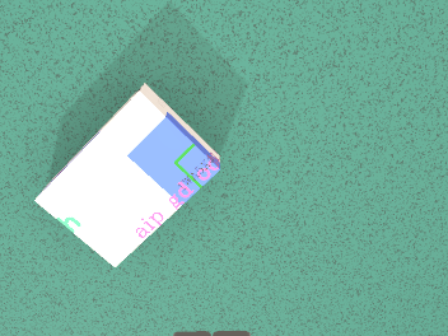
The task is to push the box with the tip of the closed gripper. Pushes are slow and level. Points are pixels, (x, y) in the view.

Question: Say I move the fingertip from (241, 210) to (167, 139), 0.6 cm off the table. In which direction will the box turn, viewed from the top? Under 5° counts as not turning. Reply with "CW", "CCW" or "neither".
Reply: CCW
